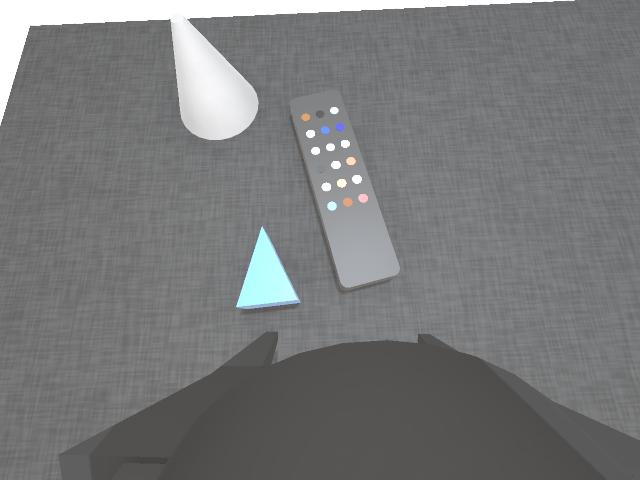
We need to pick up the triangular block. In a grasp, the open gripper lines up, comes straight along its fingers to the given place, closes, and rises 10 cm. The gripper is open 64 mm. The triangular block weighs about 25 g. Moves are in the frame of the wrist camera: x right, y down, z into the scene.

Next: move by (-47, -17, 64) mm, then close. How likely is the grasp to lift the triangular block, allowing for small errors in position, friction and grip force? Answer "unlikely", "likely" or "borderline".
borderline

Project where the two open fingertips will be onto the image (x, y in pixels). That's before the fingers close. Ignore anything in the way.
(221, 280) and (316, 281)

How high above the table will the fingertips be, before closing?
23 mm

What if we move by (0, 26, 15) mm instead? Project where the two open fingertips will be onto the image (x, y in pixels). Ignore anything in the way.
(281, 377) and (408, 379)

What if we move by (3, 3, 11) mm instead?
(287, 334) and (417, 336)

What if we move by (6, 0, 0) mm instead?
(291, 335) and (431, 337)

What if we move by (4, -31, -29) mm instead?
(278, 276) and (456, 278)

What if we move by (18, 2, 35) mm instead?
(317, 320) and (429, 322)

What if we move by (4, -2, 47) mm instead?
(294, 307) and (399, 309)
